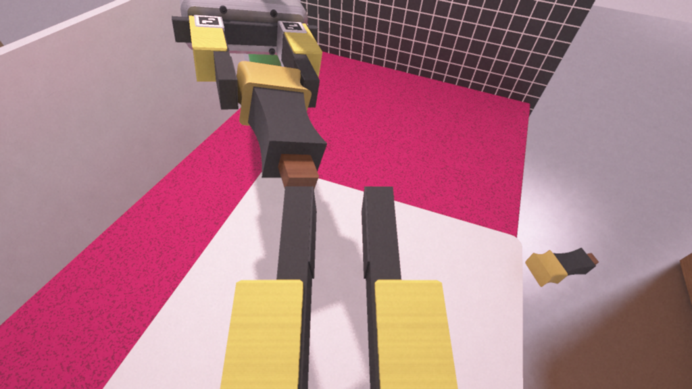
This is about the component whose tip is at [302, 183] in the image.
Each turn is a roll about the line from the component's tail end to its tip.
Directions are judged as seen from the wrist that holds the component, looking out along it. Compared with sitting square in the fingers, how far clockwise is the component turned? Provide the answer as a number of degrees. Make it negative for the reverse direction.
-8

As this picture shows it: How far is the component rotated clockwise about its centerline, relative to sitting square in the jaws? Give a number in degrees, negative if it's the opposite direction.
8
